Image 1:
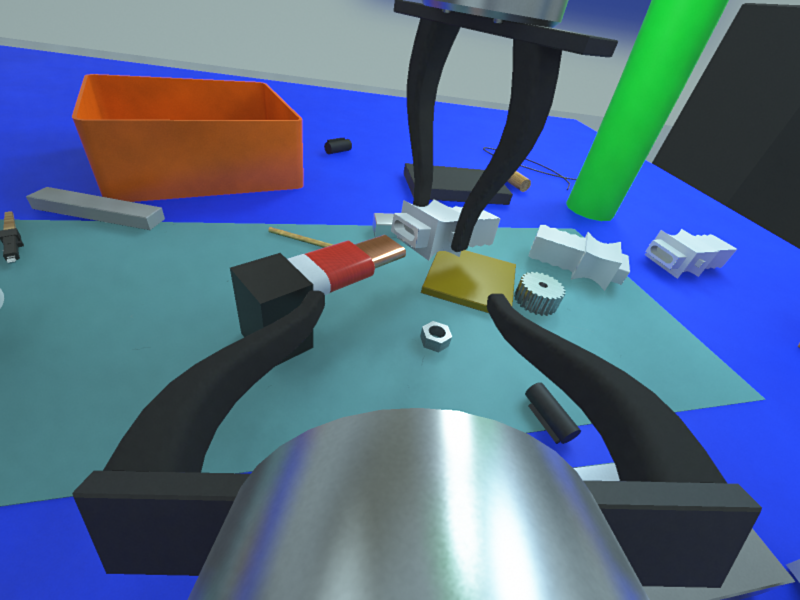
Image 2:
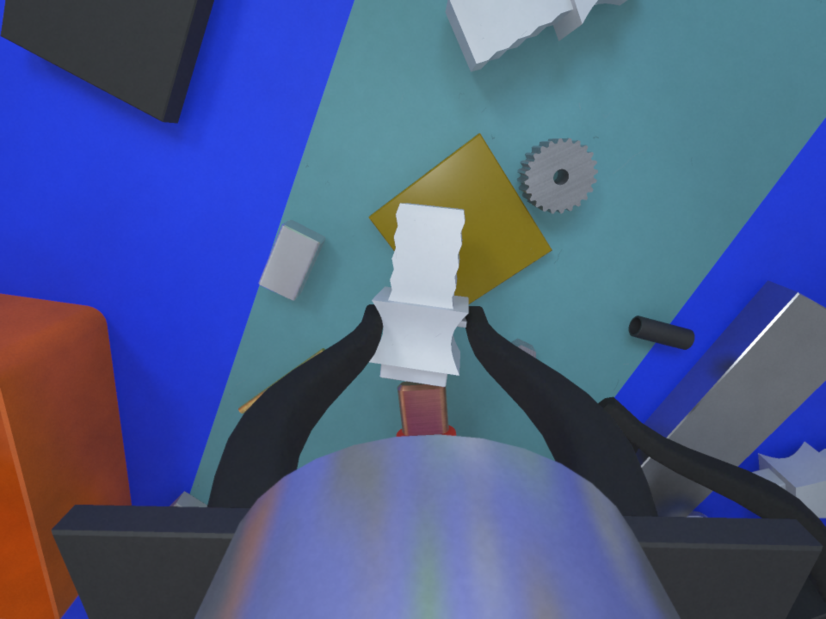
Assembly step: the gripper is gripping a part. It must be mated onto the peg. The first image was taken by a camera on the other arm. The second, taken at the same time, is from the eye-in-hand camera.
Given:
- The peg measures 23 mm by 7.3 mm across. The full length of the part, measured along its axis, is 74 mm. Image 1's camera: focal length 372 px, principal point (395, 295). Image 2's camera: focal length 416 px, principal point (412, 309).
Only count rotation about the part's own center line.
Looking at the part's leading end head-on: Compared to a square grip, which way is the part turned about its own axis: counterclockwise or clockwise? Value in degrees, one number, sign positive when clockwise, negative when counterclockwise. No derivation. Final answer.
-6.5

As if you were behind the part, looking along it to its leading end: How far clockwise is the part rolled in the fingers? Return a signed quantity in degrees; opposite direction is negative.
6.5

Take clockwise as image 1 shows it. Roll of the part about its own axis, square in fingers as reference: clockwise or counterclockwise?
counterclockwise

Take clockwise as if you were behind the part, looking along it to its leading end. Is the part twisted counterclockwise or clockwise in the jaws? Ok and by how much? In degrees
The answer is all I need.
6.5° clockwise
